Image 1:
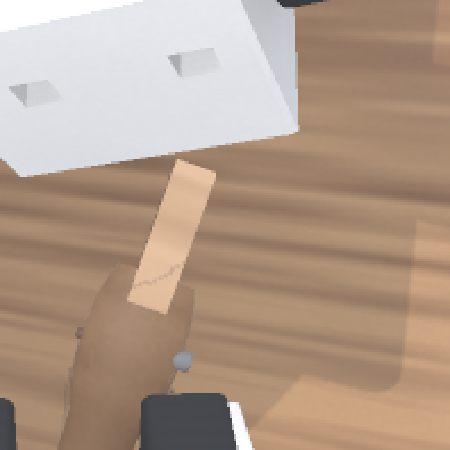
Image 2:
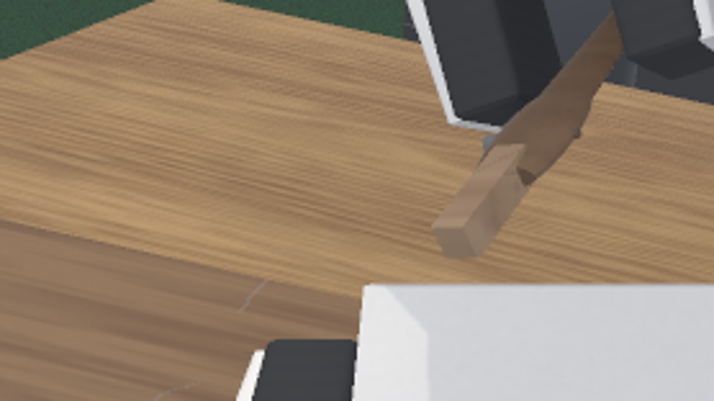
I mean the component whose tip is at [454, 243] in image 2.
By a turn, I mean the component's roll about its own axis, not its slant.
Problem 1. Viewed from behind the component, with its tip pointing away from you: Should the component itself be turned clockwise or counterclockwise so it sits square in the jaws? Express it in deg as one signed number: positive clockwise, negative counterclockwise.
2
